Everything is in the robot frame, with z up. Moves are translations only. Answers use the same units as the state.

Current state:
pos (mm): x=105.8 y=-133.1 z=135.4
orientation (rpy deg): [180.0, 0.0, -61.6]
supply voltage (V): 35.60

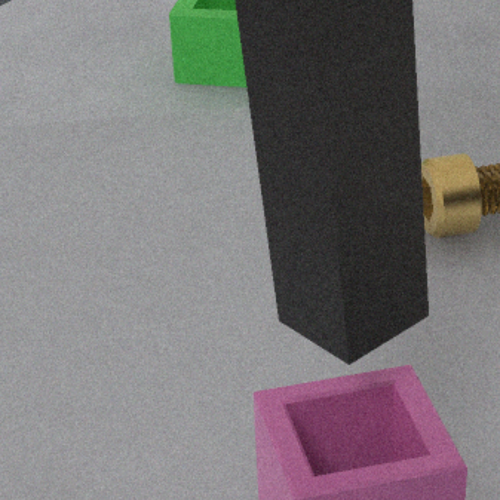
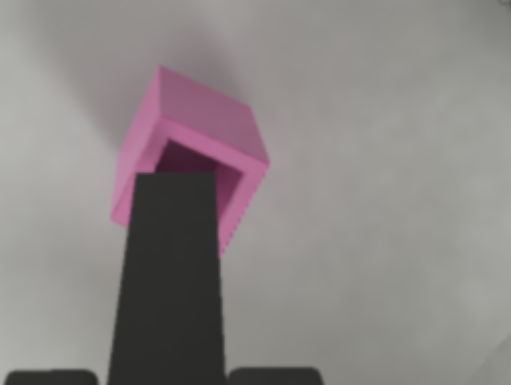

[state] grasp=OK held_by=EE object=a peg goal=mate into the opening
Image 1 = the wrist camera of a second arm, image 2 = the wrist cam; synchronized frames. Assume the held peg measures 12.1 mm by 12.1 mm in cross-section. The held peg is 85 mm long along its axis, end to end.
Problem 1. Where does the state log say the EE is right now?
x=105.8 y=-133.1 z=135.4
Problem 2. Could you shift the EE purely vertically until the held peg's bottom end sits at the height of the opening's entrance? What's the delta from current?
x=0.0 y=0.0 z=-13.4
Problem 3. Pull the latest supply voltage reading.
35.60 V
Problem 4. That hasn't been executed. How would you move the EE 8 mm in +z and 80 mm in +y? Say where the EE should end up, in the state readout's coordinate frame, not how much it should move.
x=105.8 y=-53.1 z=143.4
